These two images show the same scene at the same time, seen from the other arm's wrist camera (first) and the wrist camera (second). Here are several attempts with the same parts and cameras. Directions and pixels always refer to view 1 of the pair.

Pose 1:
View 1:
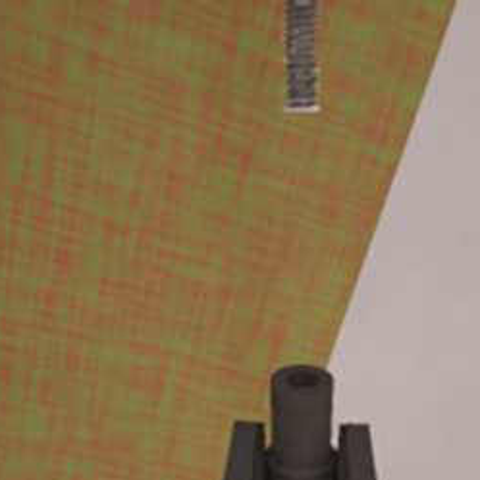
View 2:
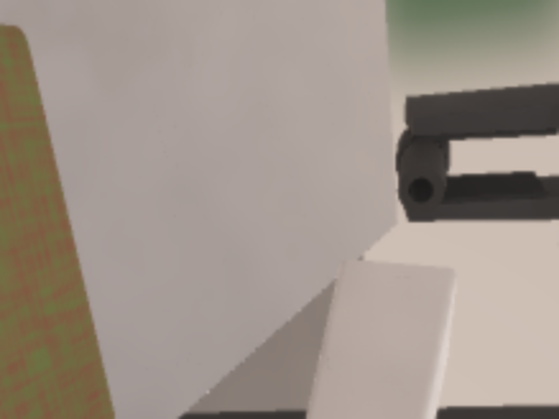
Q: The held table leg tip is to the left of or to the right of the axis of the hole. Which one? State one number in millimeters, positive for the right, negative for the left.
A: -0.4
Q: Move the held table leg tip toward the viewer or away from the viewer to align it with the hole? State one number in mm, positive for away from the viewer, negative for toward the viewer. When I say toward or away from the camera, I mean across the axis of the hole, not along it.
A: -2.9
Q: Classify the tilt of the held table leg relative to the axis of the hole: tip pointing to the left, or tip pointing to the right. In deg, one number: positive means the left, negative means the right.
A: -2

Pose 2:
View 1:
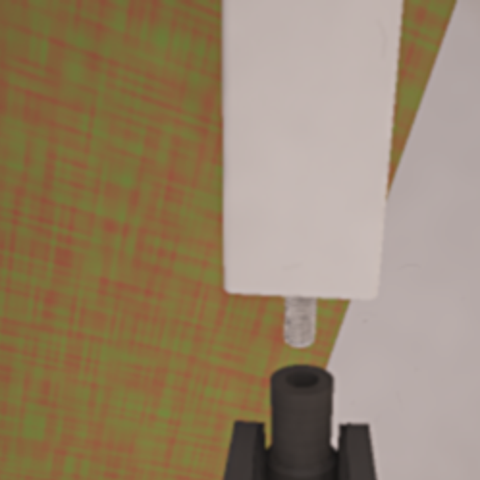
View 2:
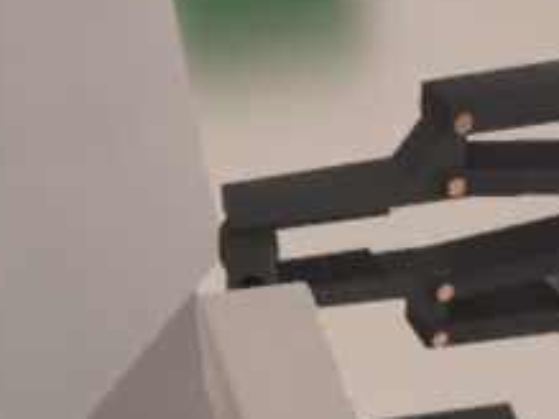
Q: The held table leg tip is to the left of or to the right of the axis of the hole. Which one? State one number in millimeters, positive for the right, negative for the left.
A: -0.6
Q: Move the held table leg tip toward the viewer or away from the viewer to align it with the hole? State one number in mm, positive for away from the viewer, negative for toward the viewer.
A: -2.5
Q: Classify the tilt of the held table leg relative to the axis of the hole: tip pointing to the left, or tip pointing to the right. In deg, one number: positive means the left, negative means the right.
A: 2

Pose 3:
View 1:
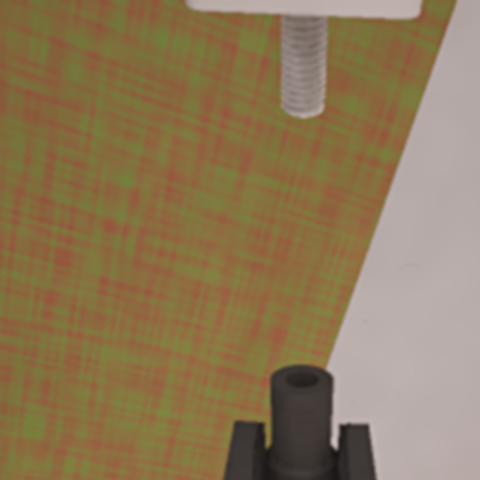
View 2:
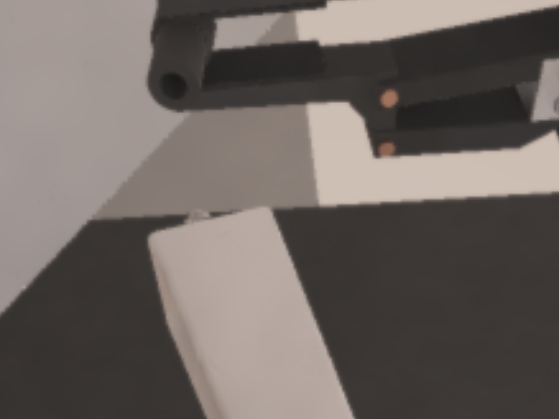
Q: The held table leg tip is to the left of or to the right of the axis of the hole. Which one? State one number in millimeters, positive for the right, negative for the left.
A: -0.3
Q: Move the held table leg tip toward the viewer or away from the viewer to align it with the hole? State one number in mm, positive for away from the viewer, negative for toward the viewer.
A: 11.2
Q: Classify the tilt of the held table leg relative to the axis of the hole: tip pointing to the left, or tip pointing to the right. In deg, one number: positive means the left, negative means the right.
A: 0

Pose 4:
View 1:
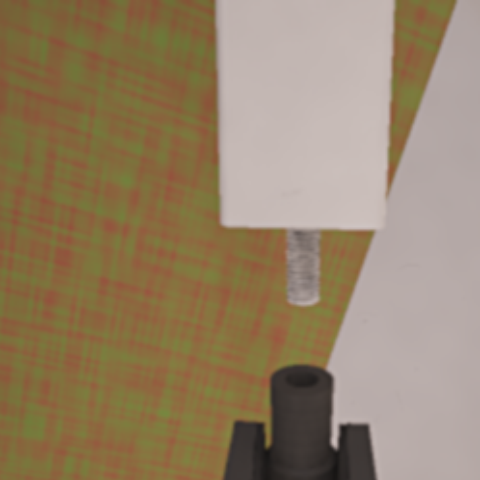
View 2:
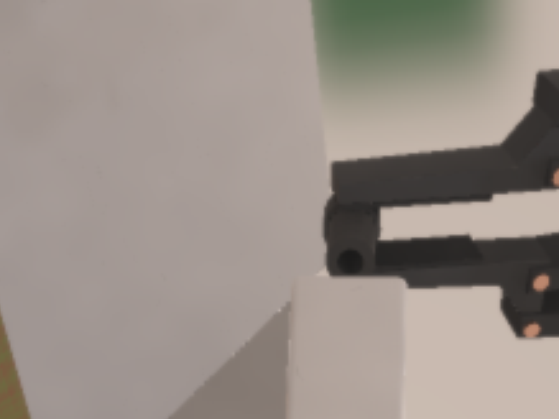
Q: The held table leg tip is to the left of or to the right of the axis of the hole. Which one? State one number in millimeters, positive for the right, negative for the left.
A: 0.0
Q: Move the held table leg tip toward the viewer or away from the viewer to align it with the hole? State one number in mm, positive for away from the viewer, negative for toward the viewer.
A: 0.0
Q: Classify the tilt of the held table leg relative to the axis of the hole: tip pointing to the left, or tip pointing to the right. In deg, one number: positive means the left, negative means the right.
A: 0

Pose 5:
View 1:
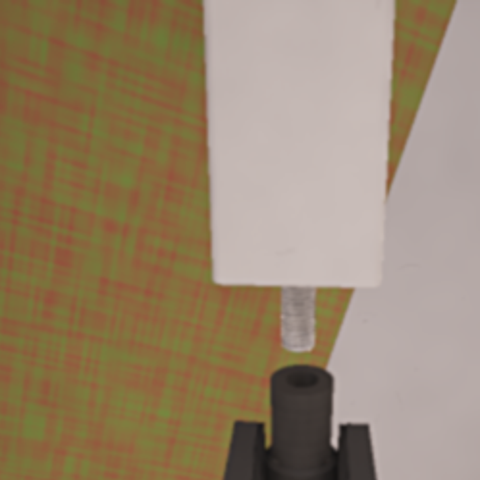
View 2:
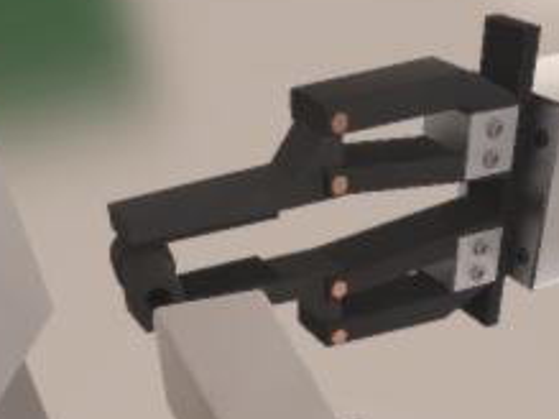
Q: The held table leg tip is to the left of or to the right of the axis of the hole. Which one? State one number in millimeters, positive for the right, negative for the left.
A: -0.8
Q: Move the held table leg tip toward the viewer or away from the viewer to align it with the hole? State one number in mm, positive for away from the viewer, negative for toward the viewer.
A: 6.8
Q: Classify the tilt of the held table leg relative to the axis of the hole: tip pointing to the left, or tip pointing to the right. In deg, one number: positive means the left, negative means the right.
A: 0

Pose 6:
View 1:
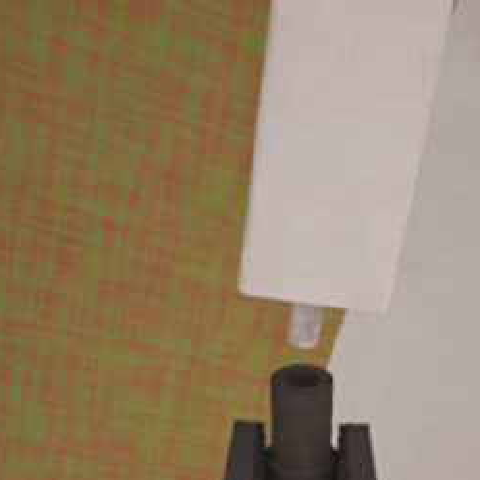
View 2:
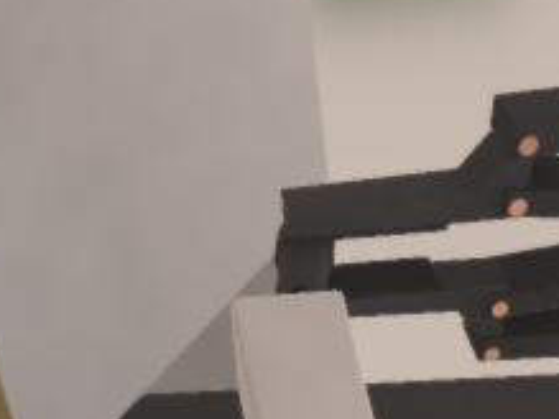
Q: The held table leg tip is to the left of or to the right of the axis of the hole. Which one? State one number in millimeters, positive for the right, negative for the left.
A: 0.0
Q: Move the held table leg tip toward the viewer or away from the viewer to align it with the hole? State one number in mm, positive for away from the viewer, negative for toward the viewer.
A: -4.1
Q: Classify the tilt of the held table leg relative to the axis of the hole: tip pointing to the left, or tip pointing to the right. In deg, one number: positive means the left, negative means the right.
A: 7
